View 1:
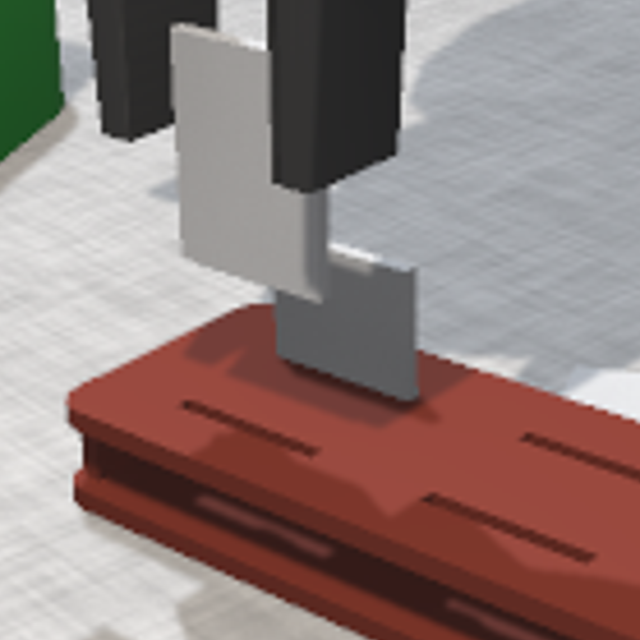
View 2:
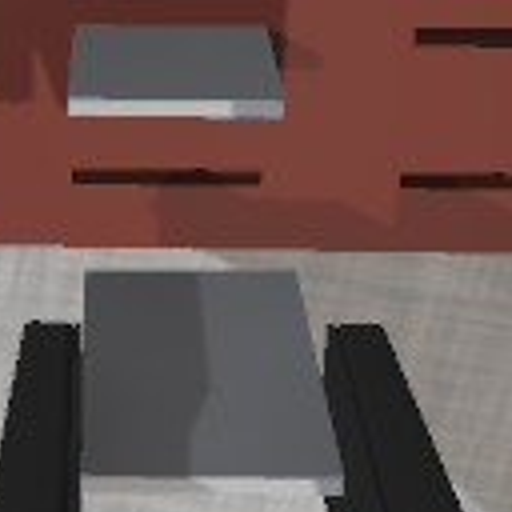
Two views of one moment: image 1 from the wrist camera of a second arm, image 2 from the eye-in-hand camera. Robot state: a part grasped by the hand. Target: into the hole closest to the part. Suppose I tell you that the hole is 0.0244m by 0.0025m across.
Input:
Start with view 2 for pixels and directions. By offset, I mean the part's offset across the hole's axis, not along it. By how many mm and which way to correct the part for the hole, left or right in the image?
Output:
1.9 mm left
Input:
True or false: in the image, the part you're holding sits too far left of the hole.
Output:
False
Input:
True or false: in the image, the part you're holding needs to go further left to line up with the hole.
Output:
True
